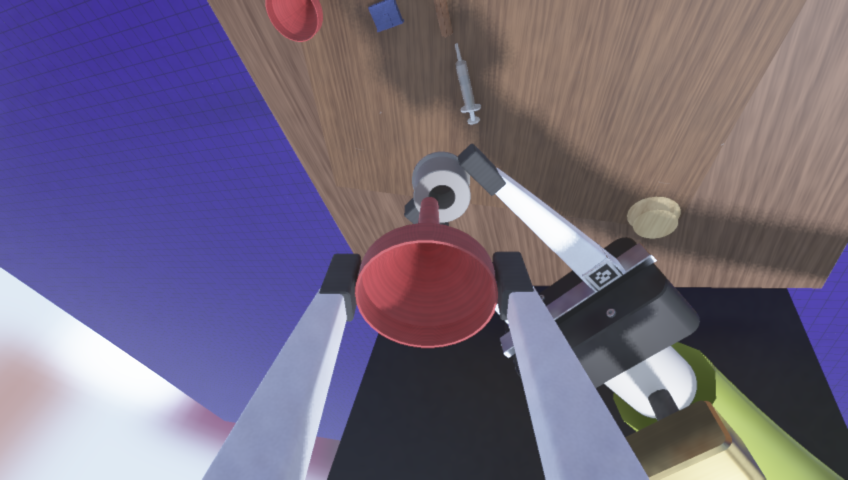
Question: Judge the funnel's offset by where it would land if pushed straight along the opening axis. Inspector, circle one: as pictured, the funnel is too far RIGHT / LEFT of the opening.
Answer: Left
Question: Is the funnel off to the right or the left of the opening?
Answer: It's off to the left.
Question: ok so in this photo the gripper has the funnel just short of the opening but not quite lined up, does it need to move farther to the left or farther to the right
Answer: farther to the right
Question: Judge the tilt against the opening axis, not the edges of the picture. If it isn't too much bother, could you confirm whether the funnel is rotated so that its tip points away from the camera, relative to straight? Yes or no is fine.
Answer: No
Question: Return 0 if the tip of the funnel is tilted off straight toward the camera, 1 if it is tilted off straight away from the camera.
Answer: 0
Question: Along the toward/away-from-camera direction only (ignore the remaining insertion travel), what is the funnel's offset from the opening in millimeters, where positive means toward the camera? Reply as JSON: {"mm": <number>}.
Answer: {"mm": -3}
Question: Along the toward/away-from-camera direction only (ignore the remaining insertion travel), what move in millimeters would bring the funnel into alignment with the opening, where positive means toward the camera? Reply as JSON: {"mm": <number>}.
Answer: {"mm": 3}
